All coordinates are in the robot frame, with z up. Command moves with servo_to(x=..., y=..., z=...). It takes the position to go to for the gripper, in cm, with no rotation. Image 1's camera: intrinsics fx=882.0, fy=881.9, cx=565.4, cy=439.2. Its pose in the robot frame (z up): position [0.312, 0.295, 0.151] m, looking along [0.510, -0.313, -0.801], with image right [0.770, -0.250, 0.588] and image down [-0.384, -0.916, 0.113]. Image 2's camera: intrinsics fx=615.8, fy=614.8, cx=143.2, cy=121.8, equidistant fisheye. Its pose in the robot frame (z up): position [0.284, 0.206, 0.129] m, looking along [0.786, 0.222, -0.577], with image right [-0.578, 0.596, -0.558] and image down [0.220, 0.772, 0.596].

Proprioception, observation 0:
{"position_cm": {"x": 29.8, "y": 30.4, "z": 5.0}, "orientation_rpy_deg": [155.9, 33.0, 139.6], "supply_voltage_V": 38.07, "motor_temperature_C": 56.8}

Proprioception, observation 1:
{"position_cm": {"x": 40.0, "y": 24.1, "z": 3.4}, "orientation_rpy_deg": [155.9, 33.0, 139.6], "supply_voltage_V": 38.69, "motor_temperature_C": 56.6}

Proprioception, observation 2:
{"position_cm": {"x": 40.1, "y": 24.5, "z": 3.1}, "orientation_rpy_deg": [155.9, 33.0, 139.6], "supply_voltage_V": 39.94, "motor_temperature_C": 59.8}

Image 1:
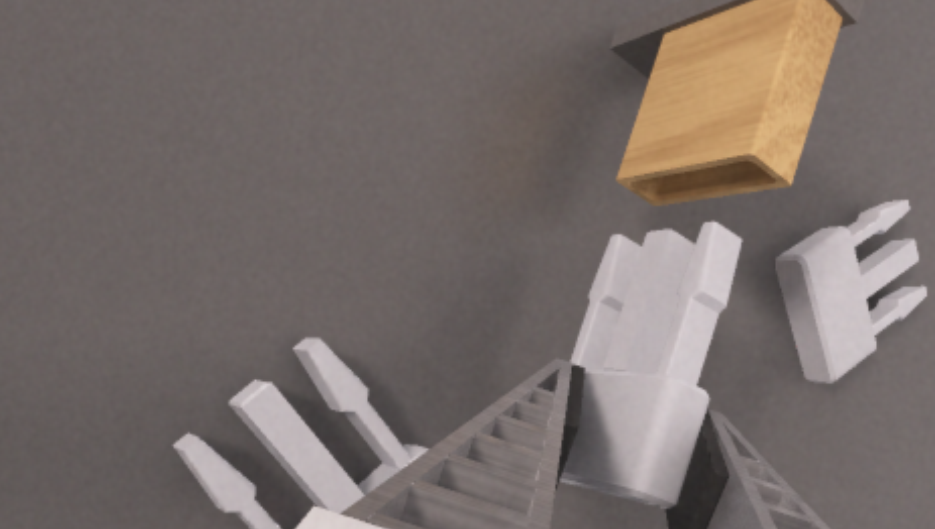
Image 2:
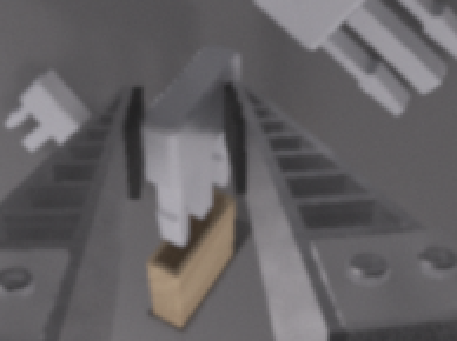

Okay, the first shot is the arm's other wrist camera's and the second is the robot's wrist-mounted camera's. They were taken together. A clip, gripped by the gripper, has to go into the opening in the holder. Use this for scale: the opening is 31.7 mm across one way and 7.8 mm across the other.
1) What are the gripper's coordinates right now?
{"x": 40.1, "y": 24.5, "z": 3.1}
